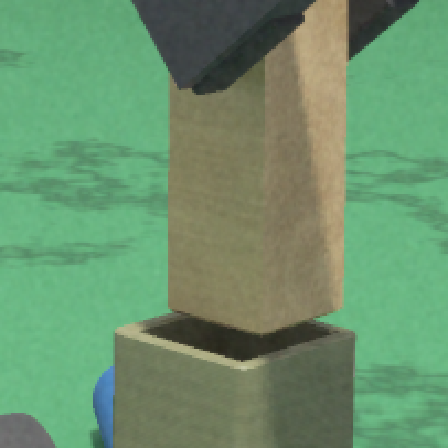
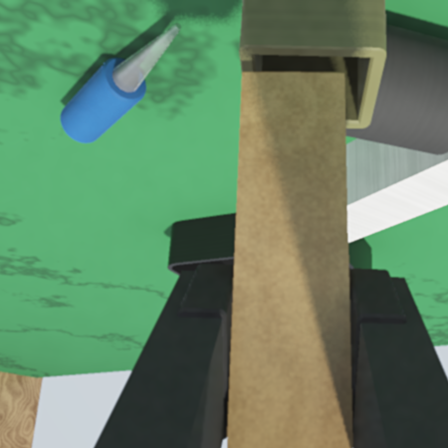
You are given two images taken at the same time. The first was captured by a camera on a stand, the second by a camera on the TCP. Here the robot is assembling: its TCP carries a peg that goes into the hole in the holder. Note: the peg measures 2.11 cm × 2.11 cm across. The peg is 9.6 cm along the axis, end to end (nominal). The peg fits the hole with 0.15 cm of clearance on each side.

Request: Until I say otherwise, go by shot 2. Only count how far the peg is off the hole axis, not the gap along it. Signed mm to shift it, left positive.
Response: -4 mm

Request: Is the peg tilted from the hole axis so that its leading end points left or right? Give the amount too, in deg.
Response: 1° left
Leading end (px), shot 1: (255, 311)
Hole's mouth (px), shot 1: (235, 330)
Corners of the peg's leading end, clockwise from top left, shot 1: (174, 312), (249, 288), (336, 311), (261, 336)
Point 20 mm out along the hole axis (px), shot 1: (238, 214)
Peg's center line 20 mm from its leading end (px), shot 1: (256, 197)
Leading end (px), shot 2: (292, 99)
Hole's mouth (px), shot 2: (310, 92)
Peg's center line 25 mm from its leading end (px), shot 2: (291, 202)
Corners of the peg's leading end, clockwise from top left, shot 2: (246, 71), (340, 72), (333, 123), (251, 122)
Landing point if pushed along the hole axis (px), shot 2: (293, 88)
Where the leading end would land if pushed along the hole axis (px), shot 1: (255, 327)

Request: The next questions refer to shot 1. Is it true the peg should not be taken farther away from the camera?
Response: Yes

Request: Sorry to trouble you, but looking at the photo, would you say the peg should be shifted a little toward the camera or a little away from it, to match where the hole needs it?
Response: toward
